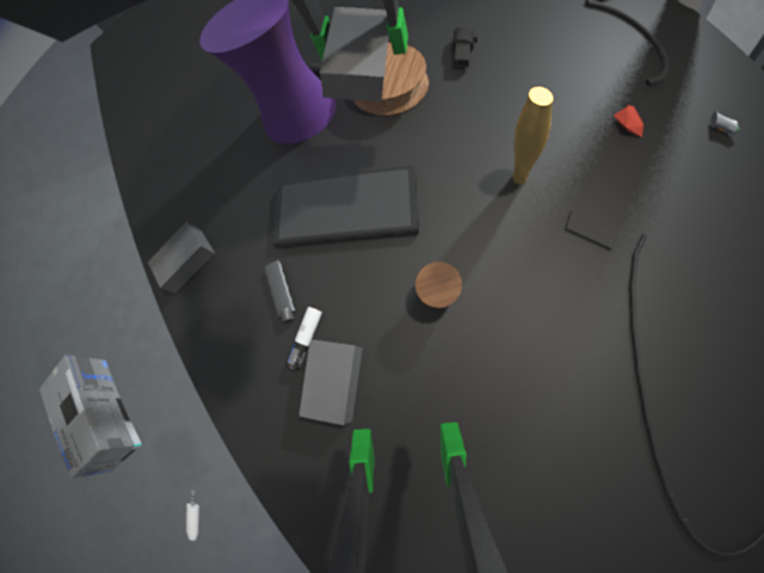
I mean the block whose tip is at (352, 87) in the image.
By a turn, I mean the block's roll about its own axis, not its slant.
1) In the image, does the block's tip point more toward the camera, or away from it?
Toward
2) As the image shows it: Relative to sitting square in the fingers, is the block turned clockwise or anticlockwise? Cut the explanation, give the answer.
Clockwise
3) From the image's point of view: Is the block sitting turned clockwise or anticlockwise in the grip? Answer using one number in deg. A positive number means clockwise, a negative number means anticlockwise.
14
